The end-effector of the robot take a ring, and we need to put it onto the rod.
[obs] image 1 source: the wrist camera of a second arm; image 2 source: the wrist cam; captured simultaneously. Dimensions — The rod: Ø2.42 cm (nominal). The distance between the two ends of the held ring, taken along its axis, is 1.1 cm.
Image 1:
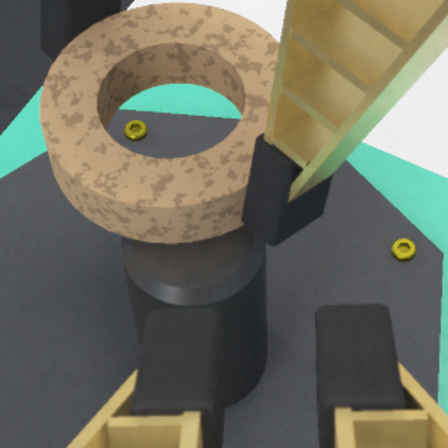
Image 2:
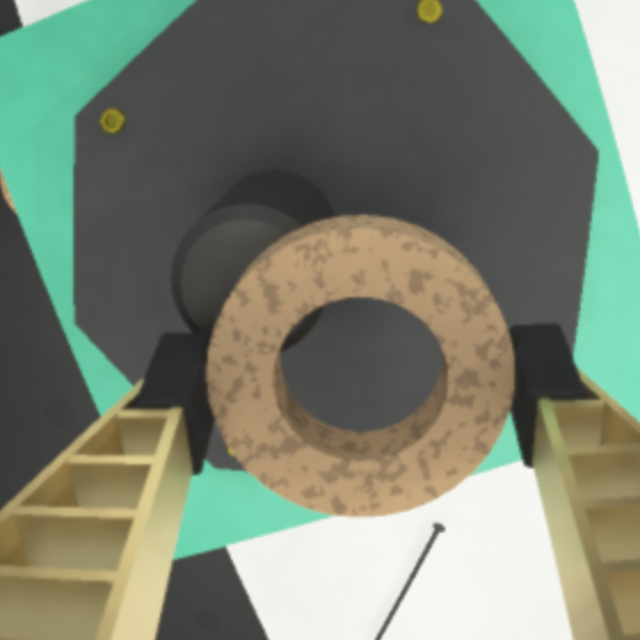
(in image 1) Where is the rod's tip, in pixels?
(192, 236)

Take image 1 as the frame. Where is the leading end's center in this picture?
(176, 138)

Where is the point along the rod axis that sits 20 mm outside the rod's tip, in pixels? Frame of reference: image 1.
(185, 163)

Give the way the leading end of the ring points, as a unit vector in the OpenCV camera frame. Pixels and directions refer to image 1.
[0.01, 0.54, 0.84]

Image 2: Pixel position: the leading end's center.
(361, 357)

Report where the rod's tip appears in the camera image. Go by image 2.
(246, 286)

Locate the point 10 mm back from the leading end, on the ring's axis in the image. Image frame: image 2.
(360, 379)

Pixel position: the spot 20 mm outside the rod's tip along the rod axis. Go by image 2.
(226, 325)

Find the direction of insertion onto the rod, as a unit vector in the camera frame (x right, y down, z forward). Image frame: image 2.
[0.01, -0.25, 0.97]

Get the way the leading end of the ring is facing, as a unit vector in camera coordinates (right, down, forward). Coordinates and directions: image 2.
[0.00, -0.25, 0.97]

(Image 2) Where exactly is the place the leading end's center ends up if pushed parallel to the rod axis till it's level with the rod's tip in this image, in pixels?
(361, 356)

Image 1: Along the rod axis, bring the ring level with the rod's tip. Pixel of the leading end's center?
(176, 139)

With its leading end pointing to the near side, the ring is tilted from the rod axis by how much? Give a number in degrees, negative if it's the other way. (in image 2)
-0.3

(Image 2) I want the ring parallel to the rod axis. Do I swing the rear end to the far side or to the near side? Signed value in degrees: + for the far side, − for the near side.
0.3

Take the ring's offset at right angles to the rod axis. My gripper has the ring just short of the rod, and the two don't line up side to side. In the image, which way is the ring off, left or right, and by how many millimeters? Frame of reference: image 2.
Right, 19.3 mm

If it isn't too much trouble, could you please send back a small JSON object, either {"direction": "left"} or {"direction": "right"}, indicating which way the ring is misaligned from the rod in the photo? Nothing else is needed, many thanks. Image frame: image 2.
{"direction": "right"}

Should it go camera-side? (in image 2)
Yes.

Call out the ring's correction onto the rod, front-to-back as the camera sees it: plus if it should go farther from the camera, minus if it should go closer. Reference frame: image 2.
-6.7 mm

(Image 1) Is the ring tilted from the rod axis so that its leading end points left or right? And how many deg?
Right, 0.4°
